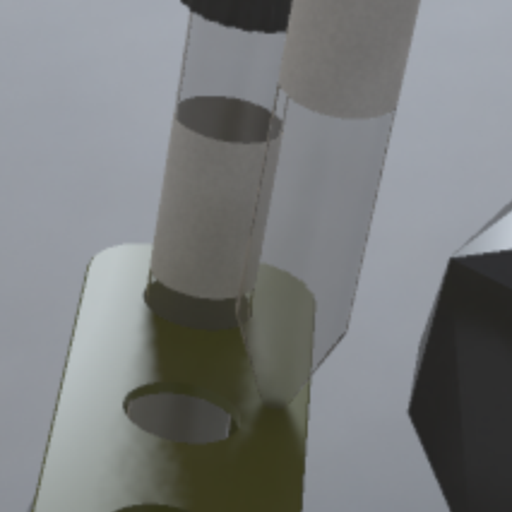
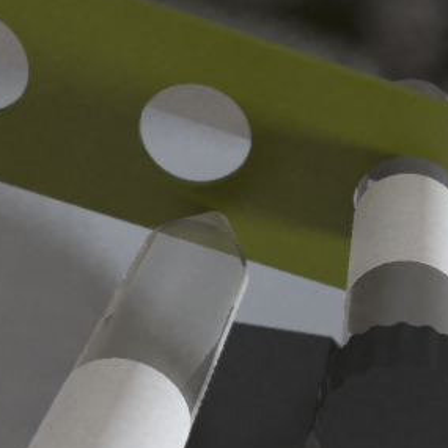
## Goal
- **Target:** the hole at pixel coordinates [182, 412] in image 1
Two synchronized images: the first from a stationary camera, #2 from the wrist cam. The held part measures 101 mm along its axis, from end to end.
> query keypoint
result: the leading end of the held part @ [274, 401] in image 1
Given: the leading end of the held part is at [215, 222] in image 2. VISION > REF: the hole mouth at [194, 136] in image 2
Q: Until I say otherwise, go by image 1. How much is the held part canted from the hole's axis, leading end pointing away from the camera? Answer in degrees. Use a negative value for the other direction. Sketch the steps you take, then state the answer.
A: If it were straight, the held part would be seen about 61° from end-on
It's seen about 56° from end-on
Its rear end leans 61 - 56 = 5° towards the camera, so its leading end points away from the camera
Final answer: 5
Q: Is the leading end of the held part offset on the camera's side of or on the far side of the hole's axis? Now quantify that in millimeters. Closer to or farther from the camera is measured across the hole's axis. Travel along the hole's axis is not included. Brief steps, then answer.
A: Image 1: leading end at [274, 401], hole at [182, 412]
Image 2: leading end at [215, 222], hole at [194, 136]
Let g be the gap along the axis, d the offset away from image 1's camera, and s the offset to the right in image 1
s ≈ 12.5 mm
In image 1 it looks 3.7 mm out along the axis: 0.87 g + 0.49 d - 0.01 s = 3.7
In image 2 it looks 7.4 mm across the axis (right is positive): 1.0 d + 0.01 s = 7.4
Solving: g = 0.3 mm, d = 7.3 mm
Final answer: 7.3 mm to the far side
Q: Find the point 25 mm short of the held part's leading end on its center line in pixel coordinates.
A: [305, 250]
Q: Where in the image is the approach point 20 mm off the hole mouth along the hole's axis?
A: [203, 285]
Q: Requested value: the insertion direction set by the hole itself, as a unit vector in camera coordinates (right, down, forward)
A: [-0.16, 0.83, 0.54]
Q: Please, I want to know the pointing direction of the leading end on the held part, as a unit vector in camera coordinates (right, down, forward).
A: [-0.16, 0.78, 0.61]
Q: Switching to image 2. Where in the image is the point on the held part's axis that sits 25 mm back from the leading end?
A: [175, 307]
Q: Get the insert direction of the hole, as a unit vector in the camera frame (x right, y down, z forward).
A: [0.03, -0.49, 0.87]
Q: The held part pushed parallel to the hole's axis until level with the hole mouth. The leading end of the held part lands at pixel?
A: [215, 221]
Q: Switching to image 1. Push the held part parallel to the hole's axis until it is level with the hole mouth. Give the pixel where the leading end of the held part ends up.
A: [274, 403]
